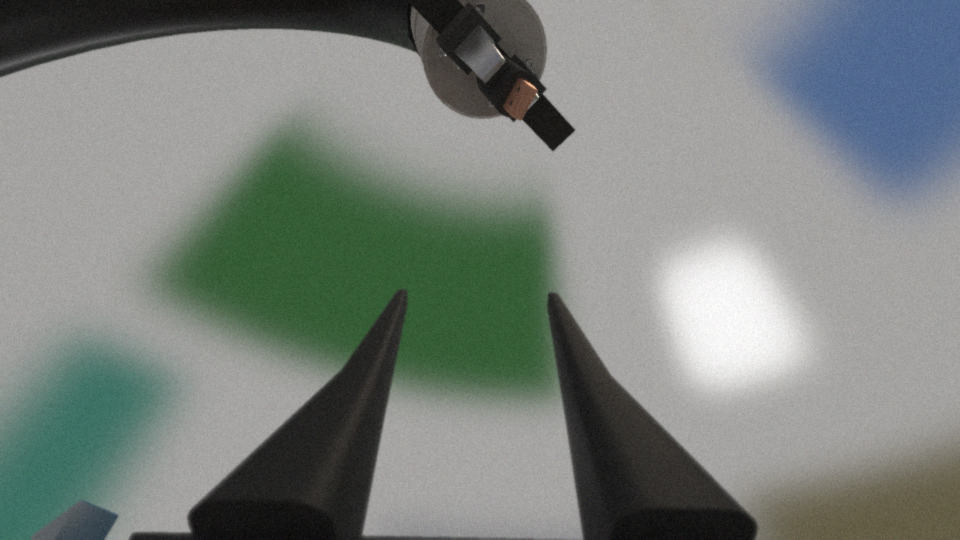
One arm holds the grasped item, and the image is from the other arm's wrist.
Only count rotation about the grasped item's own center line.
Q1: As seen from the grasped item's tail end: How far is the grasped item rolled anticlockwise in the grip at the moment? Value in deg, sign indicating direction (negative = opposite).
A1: -16
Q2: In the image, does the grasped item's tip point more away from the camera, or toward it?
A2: Toward
